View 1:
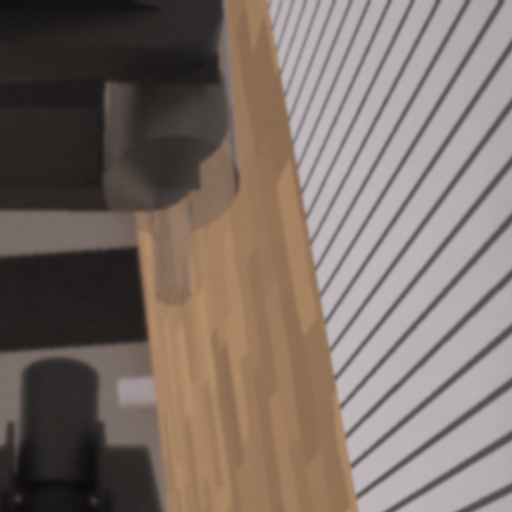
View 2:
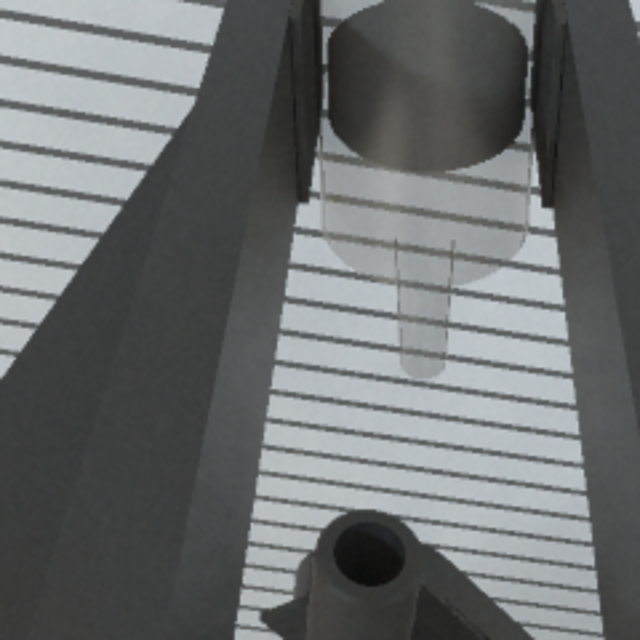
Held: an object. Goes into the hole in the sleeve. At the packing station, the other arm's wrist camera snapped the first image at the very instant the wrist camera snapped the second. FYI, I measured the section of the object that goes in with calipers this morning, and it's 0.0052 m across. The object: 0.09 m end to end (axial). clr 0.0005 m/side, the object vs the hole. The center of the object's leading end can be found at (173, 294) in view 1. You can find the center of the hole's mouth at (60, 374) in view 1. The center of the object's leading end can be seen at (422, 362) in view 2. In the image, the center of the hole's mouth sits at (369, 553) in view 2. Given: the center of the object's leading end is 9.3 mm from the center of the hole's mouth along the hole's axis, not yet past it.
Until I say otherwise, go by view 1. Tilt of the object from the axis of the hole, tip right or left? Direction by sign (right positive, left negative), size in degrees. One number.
0
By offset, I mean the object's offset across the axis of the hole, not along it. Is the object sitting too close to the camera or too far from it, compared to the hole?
Too close
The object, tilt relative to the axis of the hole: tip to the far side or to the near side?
near side
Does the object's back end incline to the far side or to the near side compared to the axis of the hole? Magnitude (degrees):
far side, 6 degrees
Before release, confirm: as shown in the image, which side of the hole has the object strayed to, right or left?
Right
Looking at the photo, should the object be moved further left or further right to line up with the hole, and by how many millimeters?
Further left, 13.6 mm
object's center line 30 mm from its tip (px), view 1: (169, 118)
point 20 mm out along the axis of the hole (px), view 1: (65, 235)
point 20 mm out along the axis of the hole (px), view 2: (393, 391)
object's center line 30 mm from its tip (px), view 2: (426, 91)
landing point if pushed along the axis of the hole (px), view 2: (411, 431)
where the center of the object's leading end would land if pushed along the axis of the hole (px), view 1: (174, 363)
